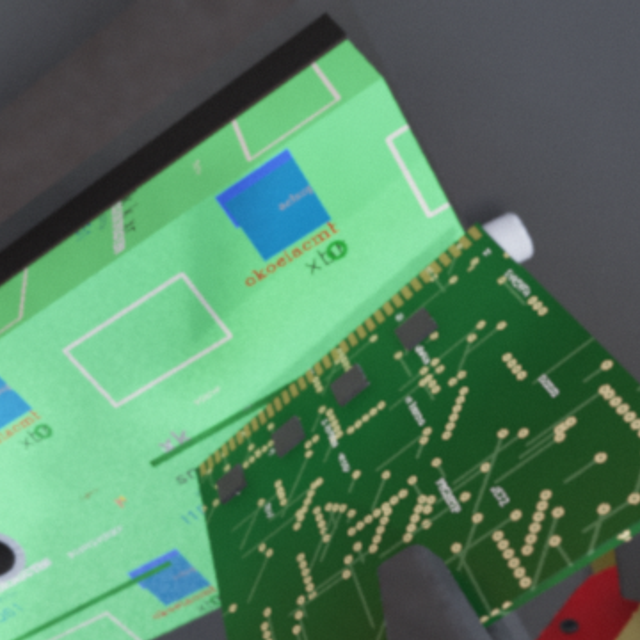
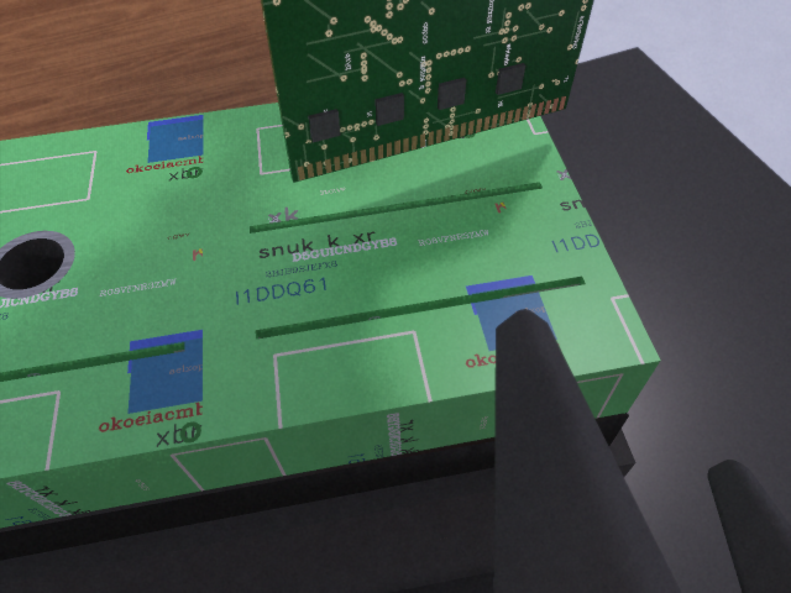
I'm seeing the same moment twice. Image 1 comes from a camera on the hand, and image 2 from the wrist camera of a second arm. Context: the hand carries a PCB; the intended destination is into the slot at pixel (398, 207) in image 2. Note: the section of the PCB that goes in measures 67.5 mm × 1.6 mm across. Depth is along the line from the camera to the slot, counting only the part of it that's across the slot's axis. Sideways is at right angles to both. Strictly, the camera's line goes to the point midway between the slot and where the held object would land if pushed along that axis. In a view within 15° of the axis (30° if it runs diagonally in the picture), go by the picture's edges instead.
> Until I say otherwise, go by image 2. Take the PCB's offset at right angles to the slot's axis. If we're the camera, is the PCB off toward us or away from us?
away from us
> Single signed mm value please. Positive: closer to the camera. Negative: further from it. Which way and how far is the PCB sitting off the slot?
-11
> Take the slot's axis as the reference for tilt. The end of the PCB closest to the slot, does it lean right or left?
It leans left.
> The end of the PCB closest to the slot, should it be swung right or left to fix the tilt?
It should be swung right.
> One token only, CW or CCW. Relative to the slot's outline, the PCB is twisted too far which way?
CCW
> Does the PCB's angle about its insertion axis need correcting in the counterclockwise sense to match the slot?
No.
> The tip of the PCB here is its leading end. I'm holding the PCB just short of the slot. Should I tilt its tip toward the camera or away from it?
Away from the camera.
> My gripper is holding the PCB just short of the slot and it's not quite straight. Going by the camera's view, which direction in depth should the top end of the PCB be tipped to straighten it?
Toward the camera
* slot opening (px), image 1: (288, 387)
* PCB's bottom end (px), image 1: (325, 358)
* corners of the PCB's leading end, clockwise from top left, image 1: (199, 464), (470, 227), (476, 232), (204, 468)
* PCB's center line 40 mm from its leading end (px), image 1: (392, 500)
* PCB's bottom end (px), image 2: (435, 142)
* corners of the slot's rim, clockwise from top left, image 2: (252, 225), (536, 182), (539, 188), (253, 232)
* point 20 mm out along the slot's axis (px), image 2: (395, 138)
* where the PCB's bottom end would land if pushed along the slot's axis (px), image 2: (435, 173)
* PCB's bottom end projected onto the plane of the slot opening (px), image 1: (314, 330)
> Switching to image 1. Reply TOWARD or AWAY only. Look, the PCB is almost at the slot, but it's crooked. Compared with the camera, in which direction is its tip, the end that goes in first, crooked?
AWAY
